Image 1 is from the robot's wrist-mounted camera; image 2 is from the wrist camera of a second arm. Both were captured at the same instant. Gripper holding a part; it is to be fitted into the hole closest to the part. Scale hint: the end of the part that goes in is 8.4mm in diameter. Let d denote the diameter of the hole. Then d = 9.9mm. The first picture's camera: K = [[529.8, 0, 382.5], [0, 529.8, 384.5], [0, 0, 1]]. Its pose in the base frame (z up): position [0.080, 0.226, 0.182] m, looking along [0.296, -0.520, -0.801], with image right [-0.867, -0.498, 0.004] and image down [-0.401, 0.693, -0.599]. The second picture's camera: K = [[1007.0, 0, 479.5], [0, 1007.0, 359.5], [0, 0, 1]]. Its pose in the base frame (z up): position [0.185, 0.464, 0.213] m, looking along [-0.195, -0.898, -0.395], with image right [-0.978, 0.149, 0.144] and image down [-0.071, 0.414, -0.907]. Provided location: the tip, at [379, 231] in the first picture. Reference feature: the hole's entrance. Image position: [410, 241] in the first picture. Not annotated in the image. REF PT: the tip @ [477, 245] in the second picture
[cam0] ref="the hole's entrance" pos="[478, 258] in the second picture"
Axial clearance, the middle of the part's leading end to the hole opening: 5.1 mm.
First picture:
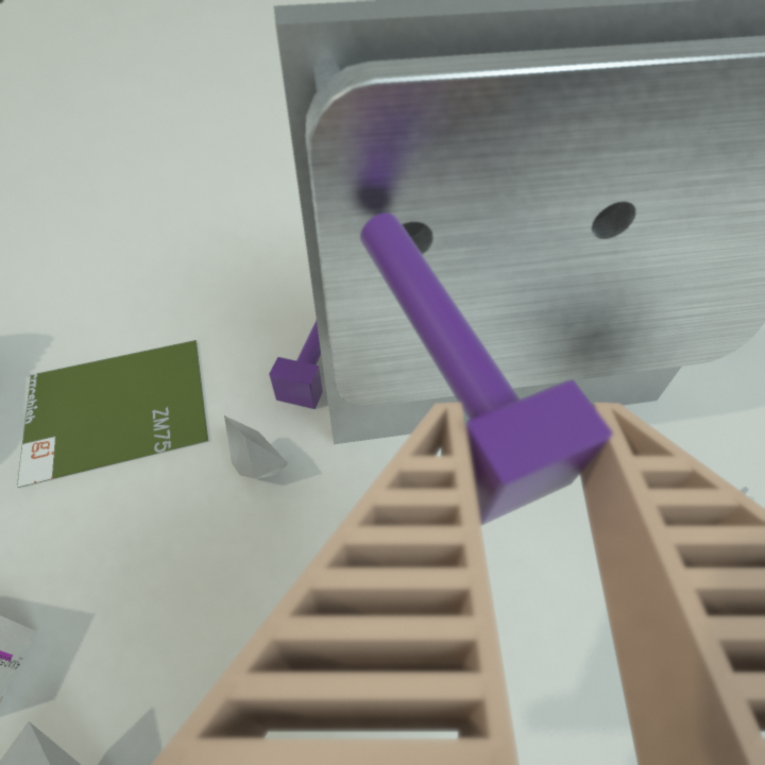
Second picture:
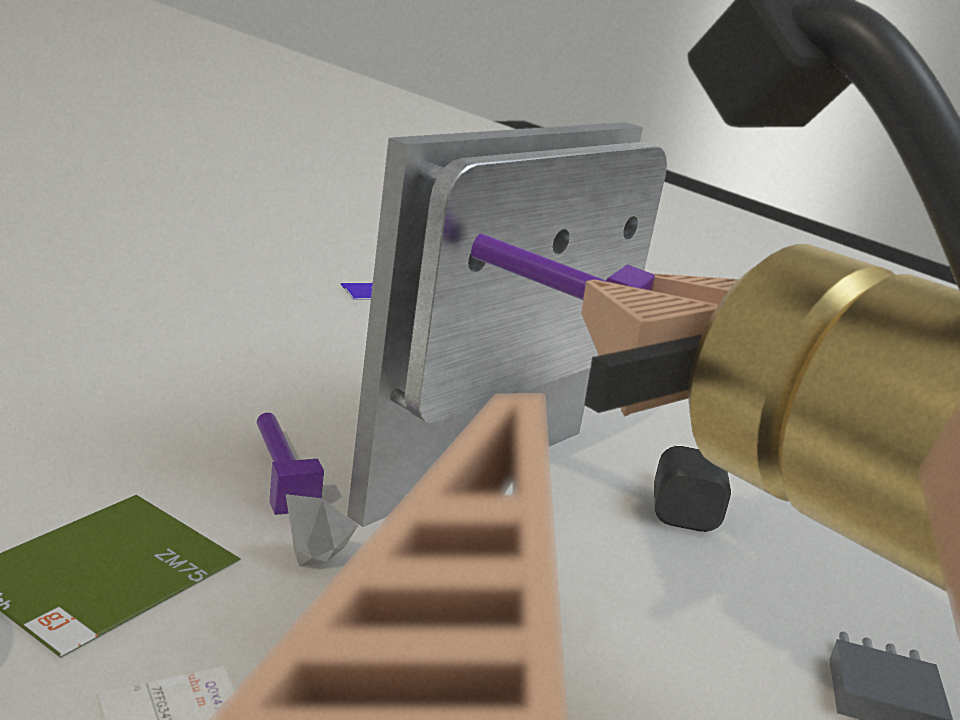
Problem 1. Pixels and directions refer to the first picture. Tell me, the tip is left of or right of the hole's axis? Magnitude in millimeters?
Left, 5.6 mm
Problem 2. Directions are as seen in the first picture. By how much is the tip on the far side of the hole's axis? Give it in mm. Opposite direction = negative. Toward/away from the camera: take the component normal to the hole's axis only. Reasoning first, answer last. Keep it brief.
The first picture: tip at [379, 231], hole at [410, 241]
The second picture: tip at [477, 245], hole at [478, 258]
Let g be the gap along the axis, d the offset away from the first picture's camera, and s the offset to the right in the first picture
s ≈ -5.6 mm
In the first picture it looks -3.7 mm out along the axis: 0.64 g + 0.77 d + 0.03 s = -3.7
In the second picture it looks -3.8 mm across the axis (down is positive): 0.81 d - 0.59 s = -3.8
Solving: g = 5.0 mm, d = -8.8 mm
So: -8.8
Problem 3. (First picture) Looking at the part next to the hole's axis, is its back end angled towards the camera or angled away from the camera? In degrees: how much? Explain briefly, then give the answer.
If it were straight, the part would be seen about 38° from end-on
It's seen about 47° from end-on
Its back end leans 47 - 38 = 9° away from the camera, so its tip points towards the camera
So: Away, 9°
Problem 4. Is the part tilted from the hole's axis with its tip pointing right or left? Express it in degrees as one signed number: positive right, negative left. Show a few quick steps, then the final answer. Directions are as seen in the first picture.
Tip at [379, 231]
50 mm back along its center line: [514, 440]
If it were straight, that would be at [434, 450]
The difference has a component of 81.4 px right
At about 6.86 px/mm, that's 81.4 / 6.86 = 11.9 mm
Its back end leans asin(11.9 / 50) = 14° that way, so its tip points left
So: -14
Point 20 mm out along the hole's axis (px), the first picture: [430, 306]
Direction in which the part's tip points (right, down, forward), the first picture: [-0.41, -0.78, 0.48]
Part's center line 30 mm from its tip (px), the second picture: [558, 276]
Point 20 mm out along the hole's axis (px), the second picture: [522, 277]
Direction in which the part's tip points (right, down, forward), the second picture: [-0.87, -0.37, 0.33]
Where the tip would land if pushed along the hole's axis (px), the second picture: [466, 240]
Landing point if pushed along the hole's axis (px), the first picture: [375, 215]
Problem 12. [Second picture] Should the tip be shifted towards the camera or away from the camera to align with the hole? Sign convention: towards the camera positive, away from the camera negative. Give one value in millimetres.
-9.7
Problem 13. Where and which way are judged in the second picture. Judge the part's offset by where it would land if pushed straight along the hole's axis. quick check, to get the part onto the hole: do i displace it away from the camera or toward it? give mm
away from the camera, 9.7 mm
